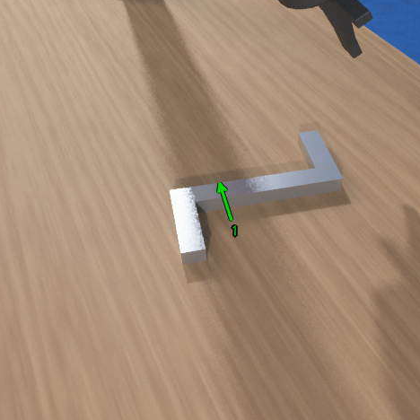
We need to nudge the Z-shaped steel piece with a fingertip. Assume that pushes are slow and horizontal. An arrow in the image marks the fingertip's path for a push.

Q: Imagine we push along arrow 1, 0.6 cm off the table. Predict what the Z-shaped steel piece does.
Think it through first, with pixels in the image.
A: The push goes from (231, 219) to (219, 184).
In the image, it goes mostly up.
The center of mass is at (257, 190).
The push's line passes left of the center of mass.
Pushing up, left of the center of mass, turns it clockwise.
Answer: It slides, and turns clockwise by about 20° (seen from above).
